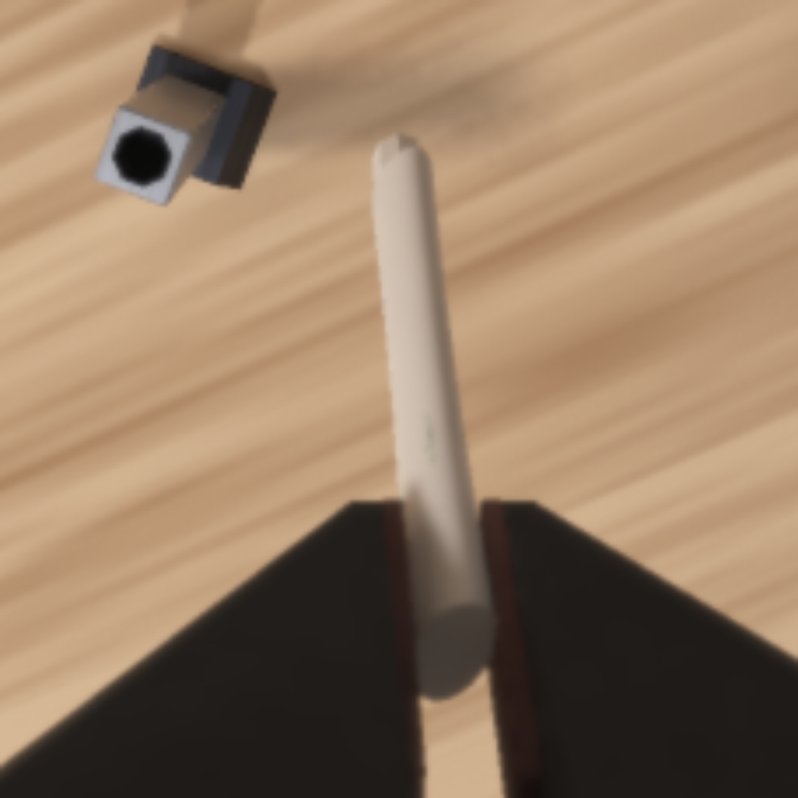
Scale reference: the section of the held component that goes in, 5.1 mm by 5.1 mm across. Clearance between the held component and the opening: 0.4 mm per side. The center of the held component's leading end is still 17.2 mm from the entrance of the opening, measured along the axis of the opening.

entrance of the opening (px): (142, 156)
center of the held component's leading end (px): (398, 153)
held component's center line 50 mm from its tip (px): (429, 442)
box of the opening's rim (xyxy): [114, 129, 169, 184]
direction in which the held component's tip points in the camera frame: [0.00, -0.59, 0.81]
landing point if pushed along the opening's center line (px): (397, 135)
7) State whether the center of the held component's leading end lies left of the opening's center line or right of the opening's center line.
right
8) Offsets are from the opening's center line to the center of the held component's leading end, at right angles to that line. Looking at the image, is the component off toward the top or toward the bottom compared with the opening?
It's off toward the top of the image.
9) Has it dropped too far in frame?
No
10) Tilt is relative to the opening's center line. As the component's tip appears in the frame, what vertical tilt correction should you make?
Tip tilted down
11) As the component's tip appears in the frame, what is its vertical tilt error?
Tip tilted up
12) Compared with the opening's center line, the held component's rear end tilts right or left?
right
